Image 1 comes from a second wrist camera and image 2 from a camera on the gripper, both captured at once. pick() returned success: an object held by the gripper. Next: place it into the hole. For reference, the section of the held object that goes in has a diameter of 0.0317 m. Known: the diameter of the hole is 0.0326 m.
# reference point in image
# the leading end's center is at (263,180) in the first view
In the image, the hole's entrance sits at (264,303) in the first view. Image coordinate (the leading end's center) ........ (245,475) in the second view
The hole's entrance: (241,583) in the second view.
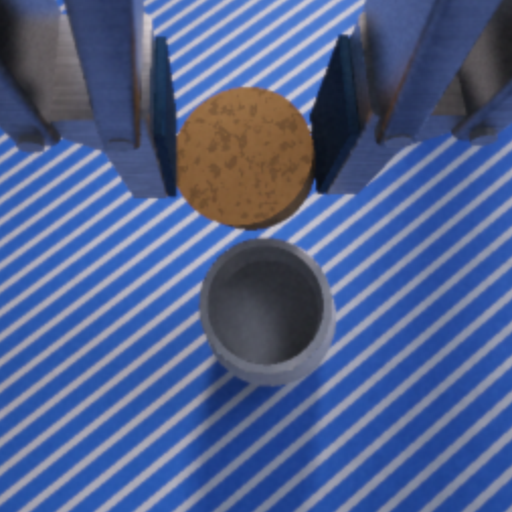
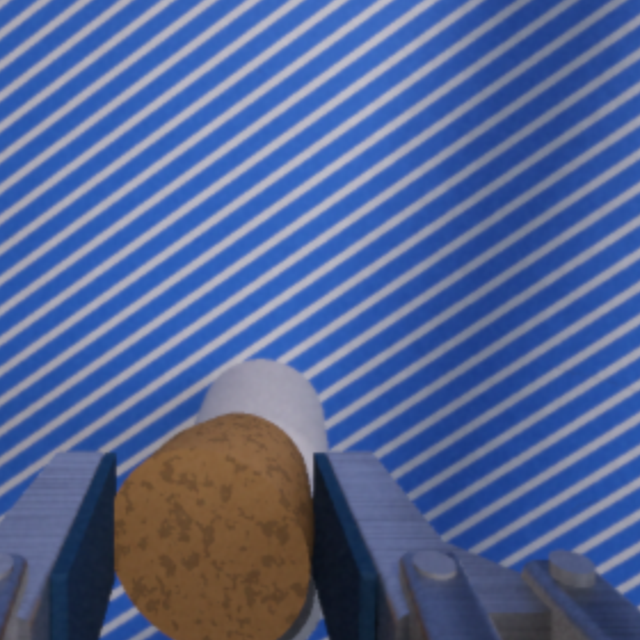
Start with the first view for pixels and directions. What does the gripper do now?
Swing the object's rear end 11° to the right and 3° toward the top of the picture, pivoting on its leading end. Shift the object 0.8 mm to the left and 31.3 mm toward the bottom of the picture. Then slide it straight in.
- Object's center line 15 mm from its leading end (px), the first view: (250,165)
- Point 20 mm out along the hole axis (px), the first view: (262,295)
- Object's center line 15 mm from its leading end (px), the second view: (223,516)
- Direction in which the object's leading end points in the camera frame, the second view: [0.28, -0.07, 0.96]
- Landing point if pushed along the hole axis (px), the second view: (250,445)
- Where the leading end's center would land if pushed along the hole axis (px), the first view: (265,195)
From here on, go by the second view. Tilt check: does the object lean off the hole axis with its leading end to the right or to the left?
Right
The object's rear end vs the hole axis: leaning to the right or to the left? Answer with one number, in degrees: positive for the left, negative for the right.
10
